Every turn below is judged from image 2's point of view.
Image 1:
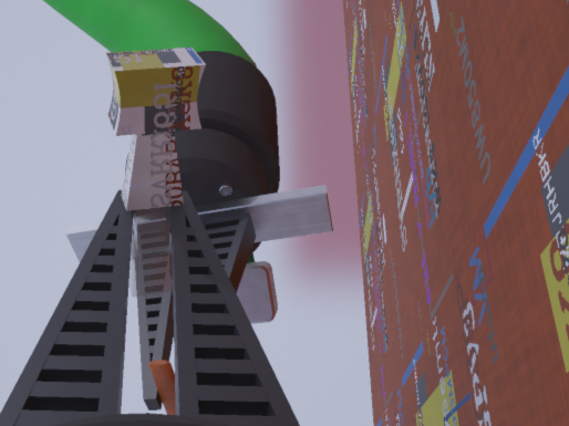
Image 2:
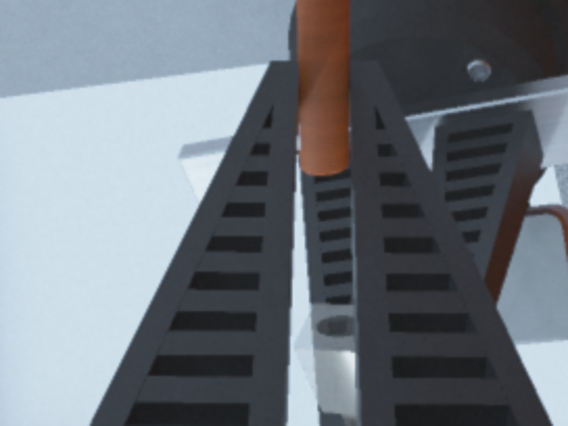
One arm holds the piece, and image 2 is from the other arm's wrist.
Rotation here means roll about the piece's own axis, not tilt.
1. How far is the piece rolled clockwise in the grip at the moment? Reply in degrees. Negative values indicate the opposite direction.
13.1
